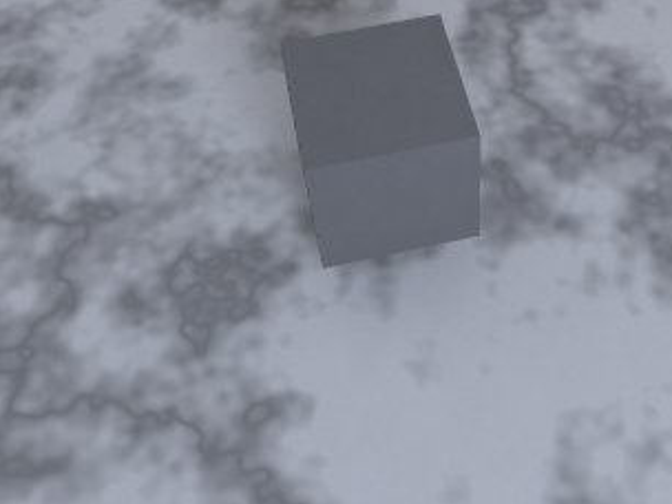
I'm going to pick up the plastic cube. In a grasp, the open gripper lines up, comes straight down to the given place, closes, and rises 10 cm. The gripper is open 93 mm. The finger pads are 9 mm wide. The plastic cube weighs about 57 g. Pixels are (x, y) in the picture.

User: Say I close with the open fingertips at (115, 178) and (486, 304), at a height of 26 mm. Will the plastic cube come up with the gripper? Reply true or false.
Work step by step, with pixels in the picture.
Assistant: Way in: clear.
Between the pads: nothing. They close 4 mm to the side of it.
Answer: false
